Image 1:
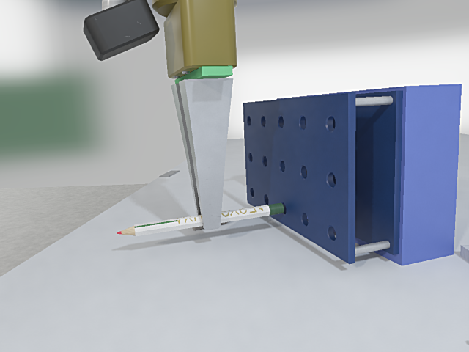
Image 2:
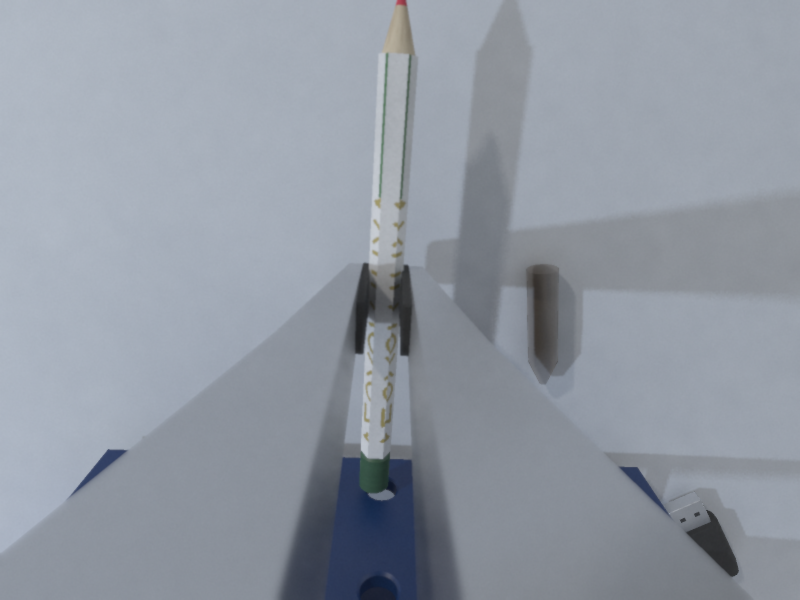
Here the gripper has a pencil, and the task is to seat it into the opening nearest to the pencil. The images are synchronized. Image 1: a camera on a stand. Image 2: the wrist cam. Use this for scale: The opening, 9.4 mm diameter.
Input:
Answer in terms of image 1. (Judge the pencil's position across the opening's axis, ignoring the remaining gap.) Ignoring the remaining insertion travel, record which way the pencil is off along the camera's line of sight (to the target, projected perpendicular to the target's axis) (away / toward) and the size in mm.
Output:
Toward, 3 mm
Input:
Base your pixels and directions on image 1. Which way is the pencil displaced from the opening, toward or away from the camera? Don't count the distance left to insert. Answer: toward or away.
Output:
toward
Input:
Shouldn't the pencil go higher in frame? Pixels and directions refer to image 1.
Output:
No
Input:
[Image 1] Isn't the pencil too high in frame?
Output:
Yes
